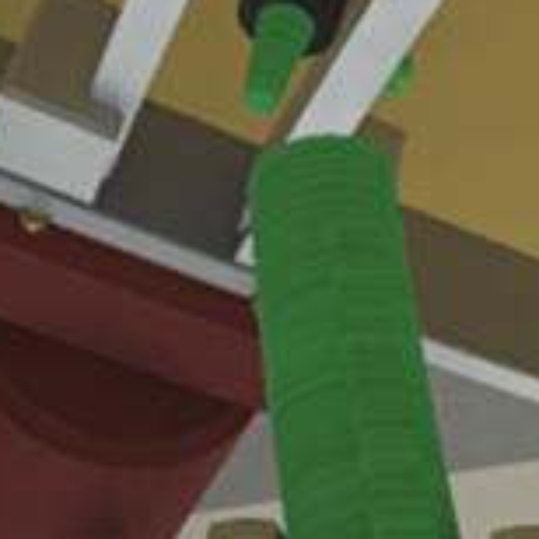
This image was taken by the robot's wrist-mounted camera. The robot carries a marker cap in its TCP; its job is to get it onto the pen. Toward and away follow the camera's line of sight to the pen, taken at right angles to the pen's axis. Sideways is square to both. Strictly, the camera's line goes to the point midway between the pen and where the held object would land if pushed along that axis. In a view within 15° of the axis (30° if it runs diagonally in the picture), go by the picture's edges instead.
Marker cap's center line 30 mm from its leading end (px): (359, 456)
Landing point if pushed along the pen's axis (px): (328, 153)

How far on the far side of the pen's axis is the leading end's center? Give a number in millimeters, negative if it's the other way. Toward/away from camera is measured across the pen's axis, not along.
5

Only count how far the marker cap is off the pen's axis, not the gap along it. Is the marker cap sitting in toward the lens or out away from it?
out
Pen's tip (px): (259, 102)
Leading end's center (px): (320, 182)

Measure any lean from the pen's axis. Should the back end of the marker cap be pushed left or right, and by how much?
Left, 17°

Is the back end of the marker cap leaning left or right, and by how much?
Right, 17°
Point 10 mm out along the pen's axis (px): (231, 190)
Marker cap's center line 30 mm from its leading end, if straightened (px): (251, 470)
